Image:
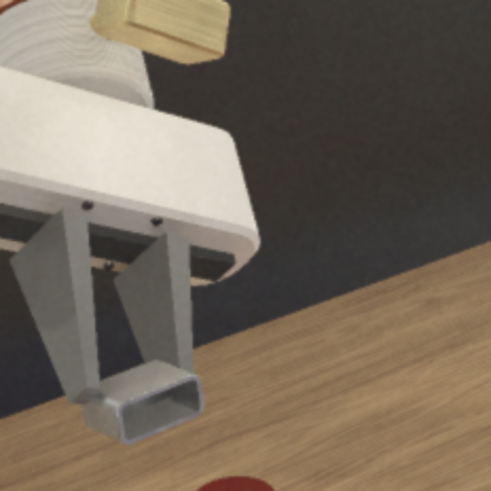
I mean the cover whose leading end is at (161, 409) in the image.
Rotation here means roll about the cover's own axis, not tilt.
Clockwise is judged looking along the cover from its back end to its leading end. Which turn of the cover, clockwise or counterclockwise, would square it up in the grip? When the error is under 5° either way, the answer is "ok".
counterclockwise

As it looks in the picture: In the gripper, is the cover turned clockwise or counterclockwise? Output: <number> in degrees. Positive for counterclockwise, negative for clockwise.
+26

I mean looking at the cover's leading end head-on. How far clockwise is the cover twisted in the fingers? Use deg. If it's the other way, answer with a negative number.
-26
